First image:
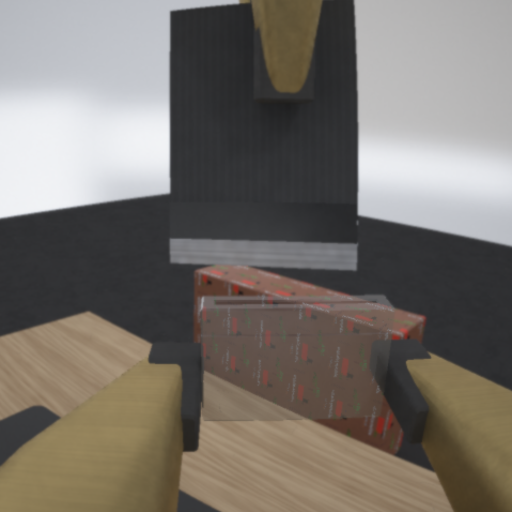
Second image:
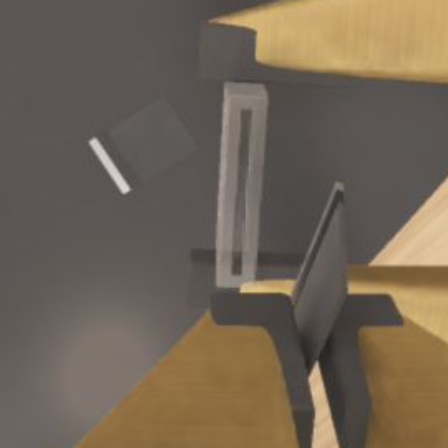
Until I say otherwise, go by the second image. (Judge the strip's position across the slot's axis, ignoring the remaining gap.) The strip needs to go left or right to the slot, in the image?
Left
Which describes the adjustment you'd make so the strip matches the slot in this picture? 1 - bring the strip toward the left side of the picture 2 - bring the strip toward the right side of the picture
1
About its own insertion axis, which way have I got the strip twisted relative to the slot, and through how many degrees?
Clockwise, through 16 degrees.
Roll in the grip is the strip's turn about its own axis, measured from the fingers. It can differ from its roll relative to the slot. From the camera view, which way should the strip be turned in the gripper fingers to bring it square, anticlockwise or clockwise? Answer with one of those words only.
anticlockwise
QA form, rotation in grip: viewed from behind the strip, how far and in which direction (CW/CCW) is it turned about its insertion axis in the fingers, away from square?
17° CW
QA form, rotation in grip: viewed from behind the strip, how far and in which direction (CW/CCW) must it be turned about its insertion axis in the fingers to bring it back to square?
17° CCW
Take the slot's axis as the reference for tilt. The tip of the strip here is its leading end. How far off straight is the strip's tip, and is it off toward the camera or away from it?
2°, away from the camera
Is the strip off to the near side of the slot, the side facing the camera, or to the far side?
far
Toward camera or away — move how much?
10.6 mm toward the camera.
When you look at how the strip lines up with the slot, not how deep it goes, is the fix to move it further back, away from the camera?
No
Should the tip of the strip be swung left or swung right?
It should be swung left.
